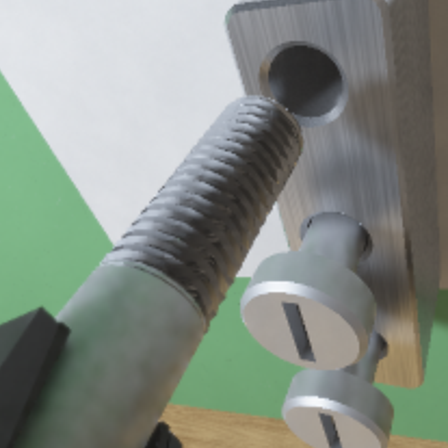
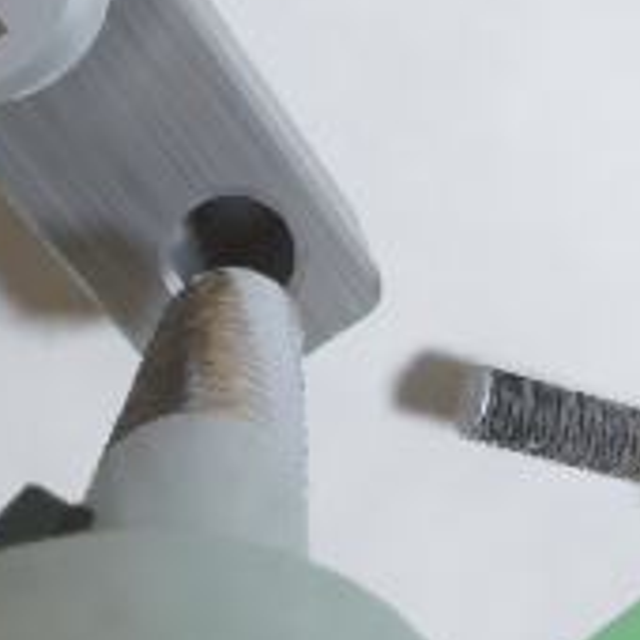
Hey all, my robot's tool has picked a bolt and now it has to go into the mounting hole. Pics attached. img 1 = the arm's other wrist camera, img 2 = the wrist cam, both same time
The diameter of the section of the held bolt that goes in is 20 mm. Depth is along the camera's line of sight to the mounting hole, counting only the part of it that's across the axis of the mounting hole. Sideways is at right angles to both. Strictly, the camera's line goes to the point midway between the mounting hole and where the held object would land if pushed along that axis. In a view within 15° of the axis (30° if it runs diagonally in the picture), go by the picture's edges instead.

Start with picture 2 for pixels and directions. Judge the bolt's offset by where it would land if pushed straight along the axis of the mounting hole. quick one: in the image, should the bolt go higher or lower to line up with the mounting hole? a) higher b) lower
a
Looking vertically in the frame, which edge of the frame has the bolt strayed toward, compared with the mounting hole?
The bottom edge
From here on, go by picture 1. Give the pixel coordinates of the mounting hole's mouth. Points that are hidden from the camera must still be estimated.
(302, 86)
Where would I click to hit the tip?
(262, 133)
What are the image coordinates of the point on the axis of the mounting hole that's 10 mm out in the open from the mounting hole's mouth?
(290, 105)
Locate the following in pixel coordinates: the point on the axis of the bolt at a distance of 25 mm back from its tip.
(215, 204)
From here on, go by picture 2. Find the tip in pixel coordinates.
(233, 330)
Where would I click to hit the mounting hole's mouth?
(234, 257)
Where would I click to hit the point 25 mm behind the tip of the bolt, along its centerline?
(220, 400)
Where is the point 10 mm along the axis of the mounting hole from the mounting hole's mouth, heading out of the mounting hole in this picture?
(231, 271)
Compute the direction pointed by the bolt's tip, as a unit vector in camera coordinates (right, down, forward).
[-0.21, -0.30, 0.93]
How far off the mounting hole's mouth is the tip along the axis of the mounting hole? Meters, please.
0.030 m
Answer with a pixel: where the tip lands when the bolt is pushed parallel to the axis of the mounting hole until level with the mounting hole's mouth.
(242, 277)
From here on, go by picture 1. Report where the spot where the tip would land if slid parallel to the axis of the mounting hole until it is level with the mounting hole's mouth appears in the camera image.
(303, 73)
